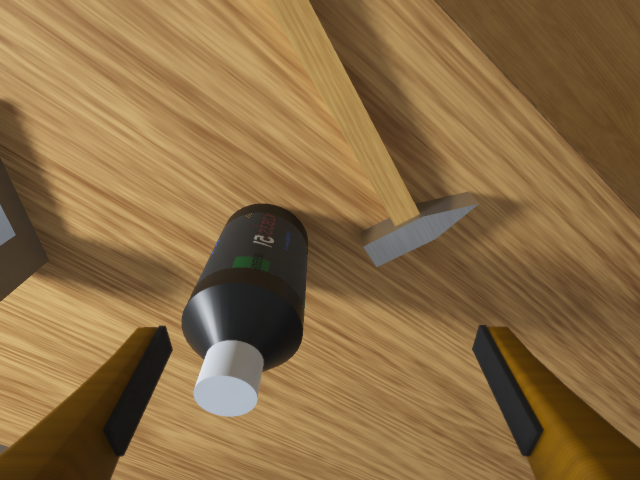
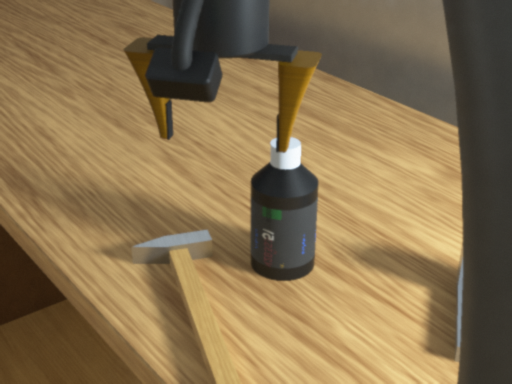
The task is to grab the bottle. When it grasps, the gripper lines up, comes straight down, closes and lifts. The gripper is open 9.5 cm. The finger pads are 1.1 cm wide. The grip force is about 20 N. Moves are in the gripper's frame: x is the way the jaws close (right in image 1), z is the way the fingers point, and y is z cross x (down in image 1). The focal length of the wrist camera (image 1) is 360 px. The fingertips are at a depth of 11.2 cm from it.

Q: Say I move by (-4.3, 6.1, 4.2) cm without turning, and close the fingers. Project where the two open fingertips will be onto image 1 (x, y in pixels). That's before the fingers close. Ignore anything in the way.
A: (141, 363) and (331, 363)

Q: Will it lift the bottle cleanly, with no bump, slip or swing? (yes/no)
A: yes
